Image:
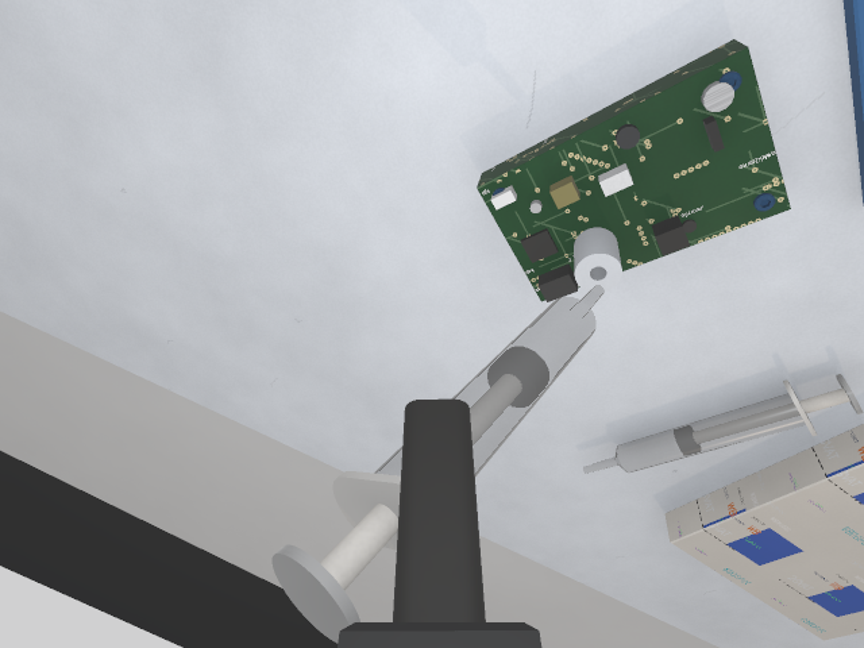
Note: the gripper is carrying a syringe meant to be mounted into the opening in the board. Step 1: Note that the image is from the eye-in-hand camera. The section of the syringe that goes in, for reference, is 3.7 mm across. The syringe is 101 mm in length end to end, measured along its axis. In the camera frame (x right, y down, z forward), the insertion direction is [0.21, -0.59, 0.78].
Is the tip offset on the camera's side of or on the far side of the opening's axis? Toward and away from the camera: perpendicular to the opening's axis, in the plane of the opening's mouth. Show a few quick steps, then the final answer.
Tip at (598, 290), opening at (598, 273)
Gap along the axis ≈ 11.4 mm
Pushed straight in, it lands at (596, 268)
Its miss has a component of 5.2 px towards the camera
Scale that way ≈ 3.06 px/mm
Offset = 5.2 / 3.06 = 1.7 mm
So: Camera's side
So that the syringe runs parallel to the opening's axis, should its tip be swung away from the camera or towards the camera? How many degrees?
Towards, 11°
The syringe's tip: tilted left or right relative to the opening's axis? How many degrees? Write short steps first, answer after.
Tip at (598, 290)
50 mm back along its center line: (507, 388)
If it were straight, that would be at (613, 433)
The difference has a component of 100.1 px left
At about 5.36 px/mm, that's 100.1 / 5.36 = 18.7 mm
Its back end leans asin(18.7 / 50) = 22° that way, so its tip points right
So: Right, 22°
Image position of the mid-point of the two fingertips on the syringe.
(437, 449)
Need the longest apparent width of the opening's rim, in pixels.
17 px
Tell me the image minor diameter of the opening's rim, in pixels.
14 px
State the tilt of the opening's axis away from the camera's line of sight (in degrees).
31°
